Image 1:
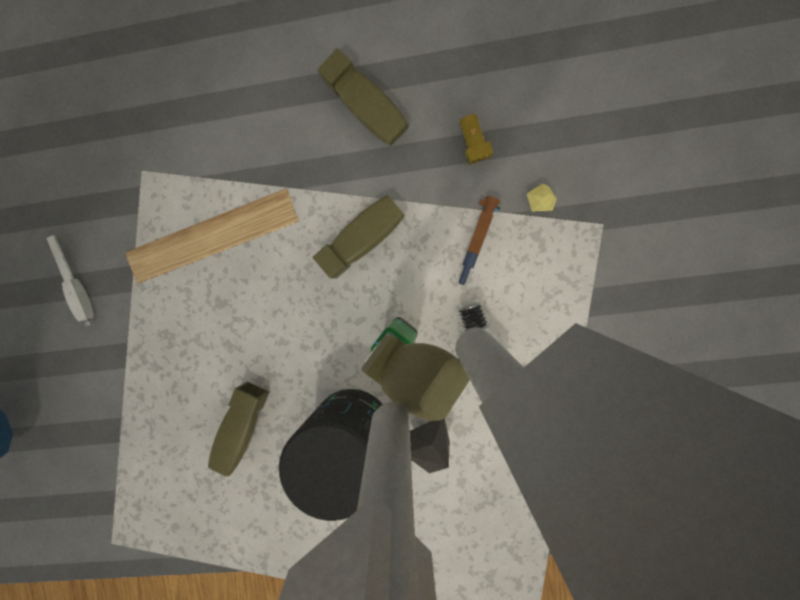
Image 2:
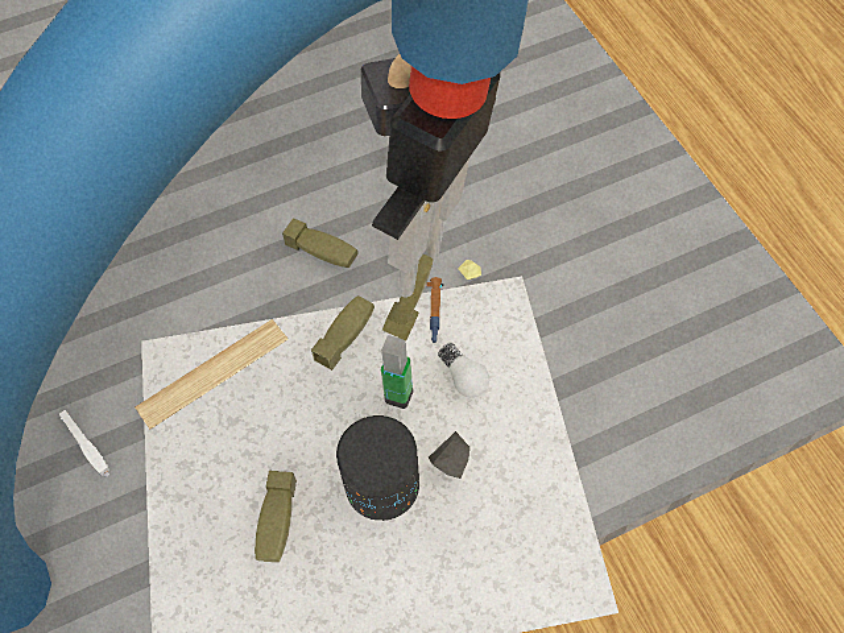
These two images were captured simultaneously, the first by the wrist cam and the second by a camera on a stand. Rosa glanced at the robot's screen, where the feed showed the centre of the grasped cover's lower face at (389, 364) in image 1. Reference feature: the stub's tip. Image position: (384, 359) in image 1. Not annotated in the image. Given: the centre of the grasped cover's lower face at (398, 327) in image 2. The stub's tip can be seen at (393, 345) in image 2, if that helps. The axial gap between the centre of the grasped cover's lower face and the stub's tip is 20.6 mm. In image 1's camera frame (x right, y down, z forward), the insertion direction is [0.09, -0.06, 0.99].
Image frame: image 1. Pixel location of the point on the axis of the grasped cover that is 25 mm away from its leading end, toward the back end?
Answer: (405, 371)
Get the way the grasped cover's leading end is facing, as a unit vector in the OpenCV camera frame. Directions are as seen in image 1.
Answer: [-0.27, 0.05, 0.96]
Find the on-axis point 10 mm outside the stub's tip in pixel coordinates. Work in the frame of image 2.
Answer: (392, 339)
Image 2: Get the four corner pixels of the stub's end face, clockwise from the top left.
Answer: (387, 334), (406, 340), (399, 356), (380, 351)
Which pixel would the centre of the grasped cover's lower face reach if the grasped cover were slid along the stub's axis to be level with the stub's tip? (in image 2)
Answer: (399, 340)
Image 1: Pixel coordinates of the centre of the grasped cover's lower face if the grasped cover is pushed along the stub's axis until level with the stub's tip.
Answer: (394, 355)
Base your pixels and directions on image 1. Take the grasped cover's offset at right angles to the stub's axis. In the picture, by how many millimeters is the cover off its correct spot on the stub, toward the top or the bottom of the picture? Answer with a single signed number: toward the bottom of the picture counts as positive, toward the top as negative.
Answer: -2.4 mm
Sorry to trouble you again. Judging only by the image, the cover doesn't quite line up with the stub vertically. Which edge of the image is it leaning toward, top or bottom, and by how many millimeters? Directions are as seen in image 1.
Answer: Top, 2.4 mm
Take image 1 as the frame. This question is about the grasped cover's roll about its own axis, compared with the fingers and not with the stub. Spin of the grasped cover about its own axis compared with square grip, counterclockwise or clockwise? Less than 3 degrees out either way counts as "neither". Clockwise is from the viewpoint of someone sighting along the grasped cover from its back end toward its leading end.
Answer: Counterclockwise
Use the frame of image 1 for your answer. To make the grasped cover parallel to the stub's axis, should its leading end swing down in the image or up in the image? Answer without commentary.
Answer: Up
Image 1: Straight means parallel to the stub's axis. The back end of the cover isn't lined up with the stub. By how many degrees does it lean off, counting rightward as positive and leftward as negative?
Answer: +21.0°
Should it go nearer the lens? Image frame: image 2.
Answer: Yes
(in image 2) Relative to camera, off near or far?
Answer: Far
